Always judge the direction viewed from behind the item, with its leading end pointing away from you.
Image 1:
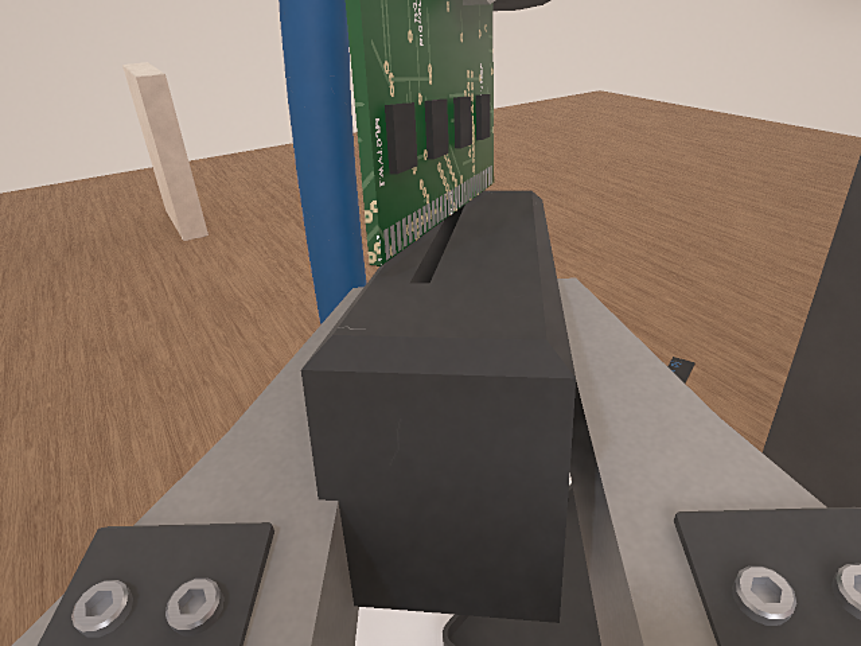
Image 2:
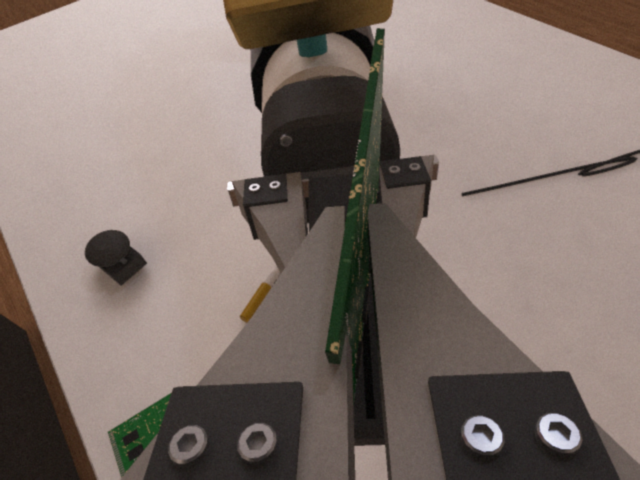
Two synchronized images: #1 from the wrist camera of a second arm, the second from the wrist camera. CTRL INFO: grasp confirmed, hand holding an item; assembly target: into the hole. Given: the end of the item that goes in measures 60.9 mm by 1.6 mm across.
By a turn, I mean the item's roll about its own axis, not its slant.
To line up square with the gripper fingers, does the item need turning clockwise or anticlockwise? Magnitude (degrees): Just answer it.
anticlockwise, 10°
